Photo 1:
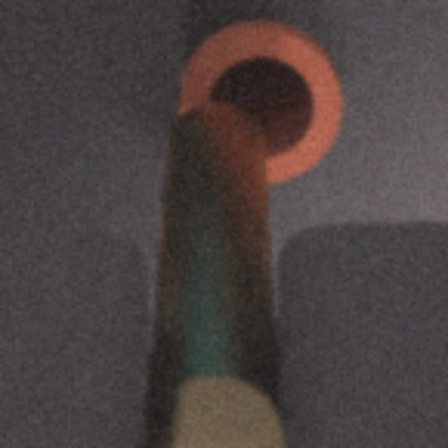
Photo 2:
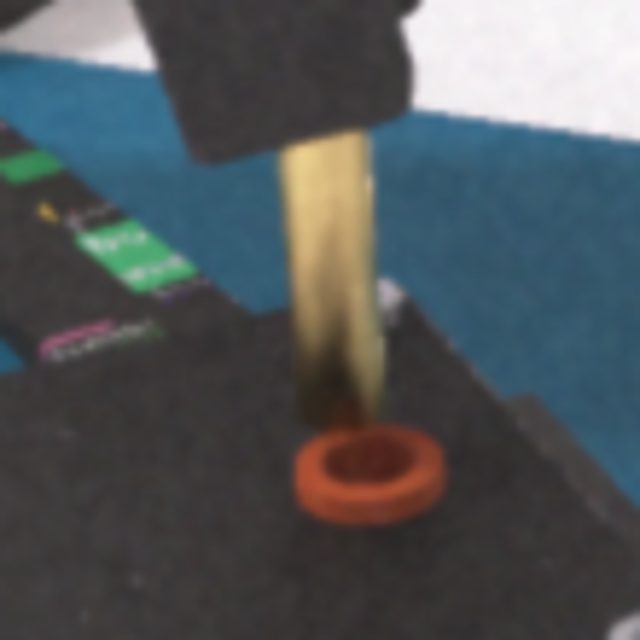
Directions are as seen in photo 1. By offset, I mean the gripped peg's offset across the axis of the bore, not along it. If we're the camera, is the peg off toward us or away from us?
away from us

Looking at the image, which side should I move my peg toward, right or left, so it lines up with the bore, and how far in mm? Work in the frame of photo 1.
Right, 3 mm

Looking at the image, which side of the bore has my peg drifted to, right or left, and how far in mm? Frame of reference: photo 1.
Left, 3 mm

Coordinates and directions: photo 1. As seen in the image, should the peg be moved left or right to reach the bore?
Right
